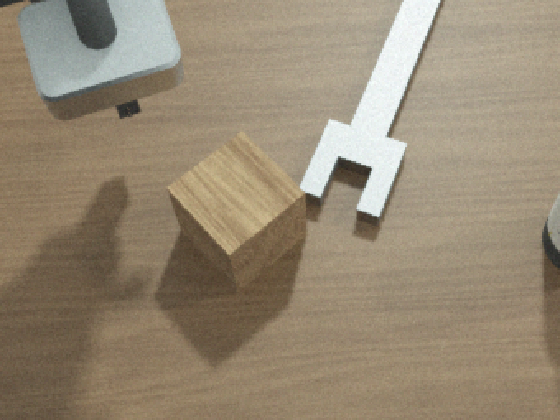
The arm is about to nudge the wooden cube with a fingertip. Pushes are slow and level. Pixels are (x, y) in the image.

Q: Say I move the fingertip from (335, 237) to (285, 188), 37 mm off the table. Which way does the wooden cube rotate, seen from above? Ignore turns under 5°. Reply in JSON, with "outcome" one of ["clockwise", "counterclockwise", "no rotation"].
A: {"outcome": "counterclockwise"}
